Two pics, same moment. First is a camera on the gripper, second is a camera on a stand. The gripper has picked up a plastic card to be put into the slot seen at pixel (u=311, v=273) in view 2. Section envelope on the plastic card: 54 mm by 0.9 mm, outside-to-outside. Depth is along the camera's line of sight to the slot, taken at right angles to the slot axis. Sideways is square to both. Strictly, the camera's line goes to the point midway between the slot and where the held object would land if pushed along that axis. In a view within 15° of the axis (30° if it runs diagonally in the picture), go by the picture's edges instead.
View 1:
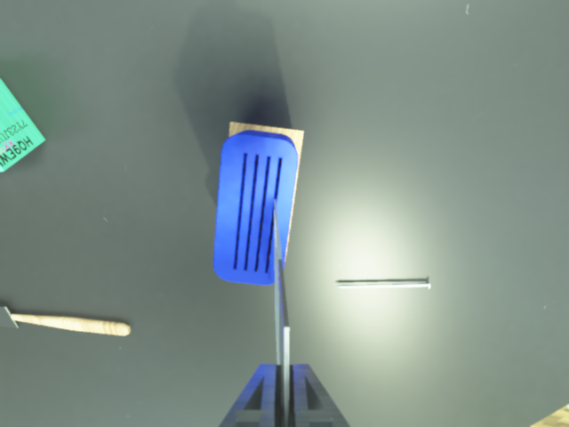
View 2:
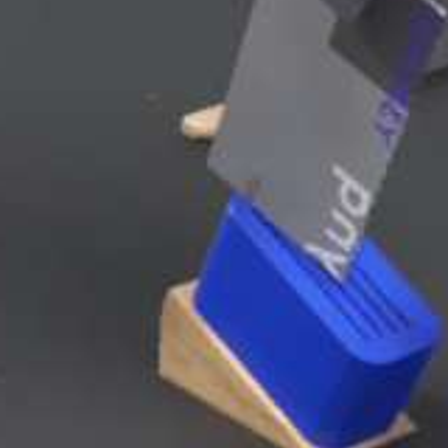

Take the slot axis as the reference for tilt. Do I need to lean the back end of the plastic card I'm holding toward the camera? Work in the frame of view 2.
No.
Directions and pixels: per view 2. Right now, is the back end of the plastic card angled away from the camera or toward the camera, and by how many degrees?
Toward the camera, 2 degrees
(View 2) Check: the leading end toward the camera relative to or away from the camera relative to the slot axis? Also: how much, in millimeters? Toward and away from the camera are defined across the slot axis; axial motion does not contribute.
7 mm away
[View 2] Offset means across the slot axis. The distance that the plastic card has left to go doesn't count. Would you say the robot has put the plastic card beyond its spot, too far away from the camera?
Yes
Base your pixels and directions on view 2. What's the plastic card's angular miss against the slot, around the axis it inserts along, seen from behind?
7 degrees counterclockwise
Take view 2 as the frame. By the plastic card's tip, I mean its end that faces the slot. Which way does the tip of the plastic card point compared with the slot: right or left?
Right
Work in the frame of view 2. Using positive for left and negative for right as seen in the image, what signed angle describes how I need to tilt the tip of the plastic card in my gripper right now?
3°
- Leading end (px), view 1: (275,256)
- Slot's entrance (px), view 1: (273,218)
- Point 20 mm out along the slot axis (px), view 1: (271,233)
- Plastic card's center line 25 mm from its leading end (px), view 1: (277,285)
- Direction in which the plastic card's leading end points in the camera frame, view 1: [-0.05, -0.32, 0.95]
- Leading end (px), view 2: (274,222)
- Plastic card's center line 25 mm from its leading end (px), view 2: (298,149)
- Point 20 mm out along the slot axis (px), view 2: (336,218)
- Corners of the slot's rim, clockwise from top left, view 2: (253,210), (256,209), (370,338), (366,339)
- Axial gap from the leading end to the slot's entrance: 5 mm
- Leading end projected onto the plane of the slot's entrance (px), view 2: (268,236)
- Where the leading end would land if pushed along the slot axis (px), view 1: (275,252)
